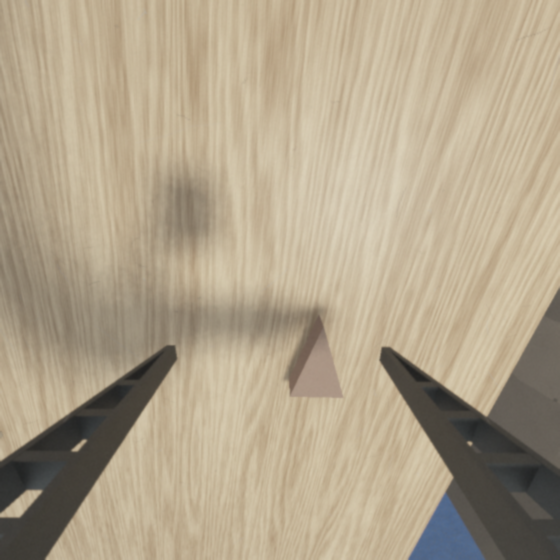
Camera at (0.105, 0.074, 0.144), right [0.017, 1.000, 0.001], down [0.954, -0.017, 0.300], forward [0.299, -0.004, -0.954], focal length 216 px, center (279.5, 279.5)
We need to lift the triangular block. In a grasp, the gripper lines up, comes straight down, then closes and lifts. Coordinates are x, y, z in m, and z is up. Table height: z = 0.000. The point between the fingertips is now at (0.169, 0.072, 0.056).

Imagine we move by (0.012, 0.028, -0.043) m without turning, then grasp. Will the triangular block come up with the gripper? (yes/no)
yes

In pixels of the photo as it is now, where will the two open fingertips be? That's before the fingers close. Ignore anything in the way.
(248, 327) and (390, 328)
